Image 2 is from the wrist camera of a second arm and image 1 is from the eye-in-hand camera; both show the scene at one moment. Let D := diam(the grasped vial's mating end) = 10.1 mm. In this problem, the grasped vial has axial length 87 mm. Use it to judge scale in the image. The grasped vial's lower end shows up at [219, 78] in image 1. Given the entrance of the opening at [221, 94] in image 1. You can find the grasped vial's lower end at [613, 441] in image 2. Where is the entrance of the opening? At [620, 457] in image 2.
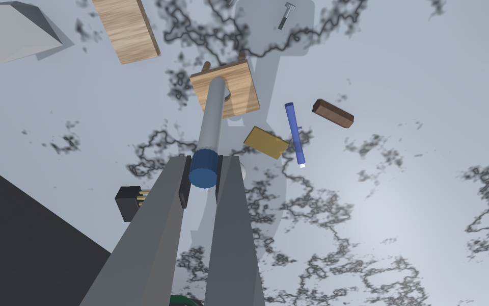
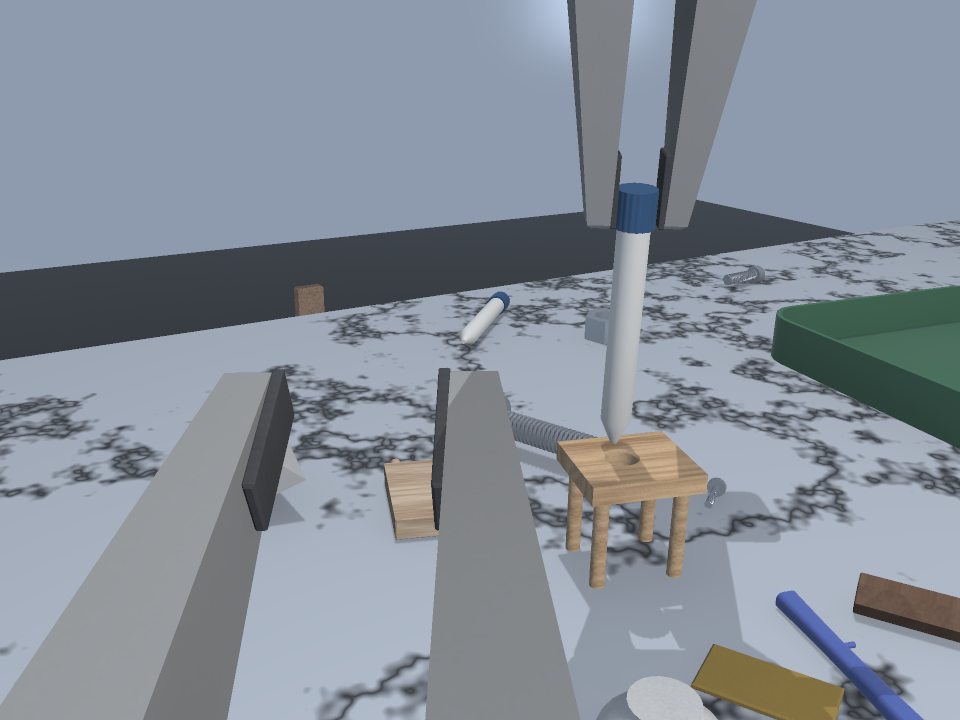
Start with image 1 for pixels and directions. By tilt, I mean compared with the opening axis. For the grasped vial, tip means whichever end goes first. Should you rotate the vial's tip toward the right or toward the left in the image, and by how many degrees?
Toward the right, 2°
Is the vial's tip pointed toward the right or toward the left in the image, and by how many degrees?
Toward the left, 2°
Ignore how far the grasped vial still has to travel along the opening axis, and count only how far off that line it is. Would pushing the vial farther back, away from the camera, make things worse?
No
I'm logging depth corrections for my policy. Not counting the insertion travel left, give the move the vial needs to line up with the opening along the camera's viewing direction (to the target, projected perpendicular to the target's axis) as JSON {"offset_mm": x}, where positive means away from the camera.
{"offset_mm": 10.5}
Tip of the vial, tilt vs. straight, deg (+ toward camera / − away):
7°
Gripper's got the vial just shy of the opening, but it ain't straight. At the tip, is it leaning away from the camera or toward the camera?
Toward
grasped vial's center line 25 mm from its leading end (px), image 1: [215, 99]
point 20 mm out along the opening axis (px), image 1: [219, 107]
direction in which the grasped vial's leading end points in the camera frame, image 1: [0.01, -0.67, 0.74]
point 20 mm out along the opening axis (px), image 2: [625, 400]
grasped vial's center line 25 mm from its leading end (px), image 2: [619, 376]
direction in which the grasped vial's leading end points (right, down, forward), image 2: [-0.01, 0.89, 0.45]
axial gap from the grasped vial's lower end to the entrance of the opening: 0.3 mm
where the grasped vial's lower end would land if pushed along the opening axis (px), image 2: [613, 442]
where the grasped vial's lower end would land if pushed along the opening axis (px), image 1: [219, 77]
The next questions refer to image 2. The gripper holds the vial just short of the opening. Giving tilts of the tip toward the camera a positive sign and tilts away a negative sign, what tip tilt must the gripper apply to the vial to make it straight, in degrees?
+7°
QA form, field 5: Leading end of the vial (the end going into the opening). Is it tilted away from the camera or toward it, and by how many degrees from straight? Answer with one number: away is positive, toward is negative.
7°
